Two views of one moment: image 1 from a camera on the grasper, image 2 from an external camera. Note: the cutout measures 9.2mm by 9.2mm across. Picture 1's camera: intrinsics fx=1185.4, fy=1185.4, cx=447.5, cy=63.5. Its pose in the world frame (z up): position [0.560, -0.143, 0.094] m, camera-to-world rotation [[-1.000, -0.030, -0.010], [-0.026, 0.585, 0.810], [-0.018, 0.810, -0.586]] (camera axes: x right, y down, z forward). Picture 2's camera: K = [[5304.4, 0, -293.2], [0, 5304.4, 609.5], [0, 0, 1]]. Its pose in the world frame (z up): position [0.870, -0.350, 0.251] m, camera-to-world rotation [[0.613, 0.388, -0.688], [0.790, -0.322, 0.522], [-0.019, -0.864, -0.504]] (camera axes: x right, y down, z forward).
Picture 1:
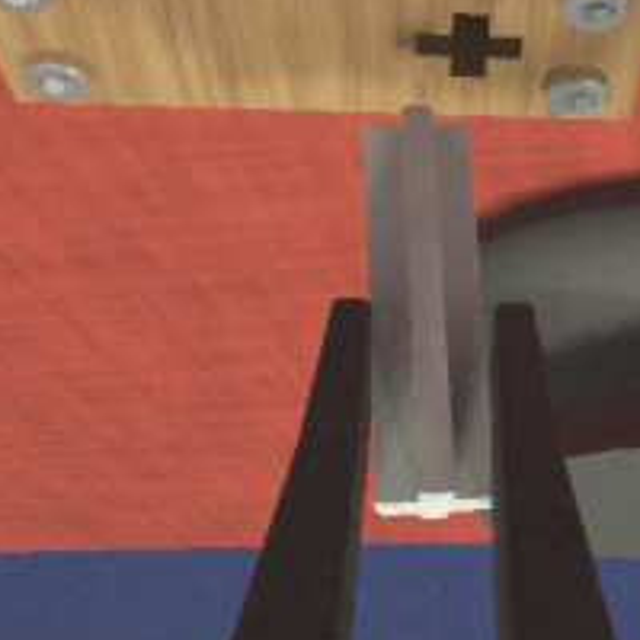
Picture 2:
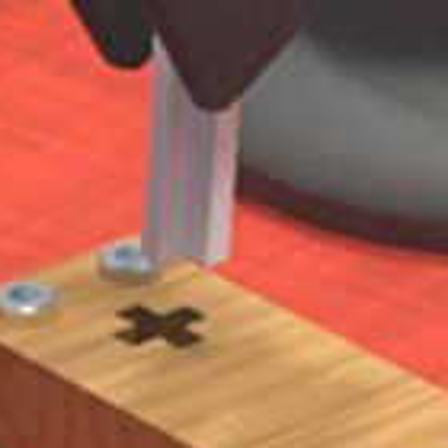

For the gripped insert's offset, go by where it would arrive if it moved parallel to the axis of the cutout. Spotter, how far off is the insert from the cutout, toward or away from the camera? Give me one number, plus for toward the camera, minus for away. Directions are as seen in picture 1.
+1.3 mm

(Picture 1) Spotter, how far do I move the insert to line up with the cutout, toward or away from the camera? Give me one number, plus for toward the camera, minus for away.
-1.3 mm
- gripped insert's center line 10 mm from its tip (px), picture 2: (191, 146)
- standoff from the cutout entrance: 9.2 mm
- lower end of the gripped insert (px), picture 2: (184, 255)
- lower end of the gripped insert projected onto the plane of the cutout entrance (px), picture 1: (419, 36)
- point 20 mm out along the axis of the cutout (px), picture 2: (165, 123)
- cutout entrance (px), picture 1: (469, 46)
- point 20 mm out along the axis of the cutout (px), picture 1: (467, 256)
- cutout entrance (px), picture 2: (159, 326)

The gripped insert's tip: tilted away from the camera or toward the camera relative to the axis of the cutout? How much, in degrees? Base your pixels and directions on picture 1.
toward, 7.4 degrees

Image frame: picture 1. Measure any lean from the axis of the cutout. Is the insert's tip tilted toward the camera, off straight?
Yes.

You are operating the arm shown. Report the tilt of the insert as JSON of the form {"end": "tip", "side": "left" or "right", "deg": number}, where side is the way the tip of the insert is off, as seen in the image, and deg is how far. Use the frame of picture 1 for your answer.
{"end": "tip", "side": "left", "deg": 4.7}
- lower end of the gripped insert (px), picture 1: (415, 126)
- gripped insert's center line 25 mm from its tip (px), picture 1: (432, 444)
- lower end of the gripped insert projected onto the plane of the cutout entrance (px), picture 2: (181, 347)
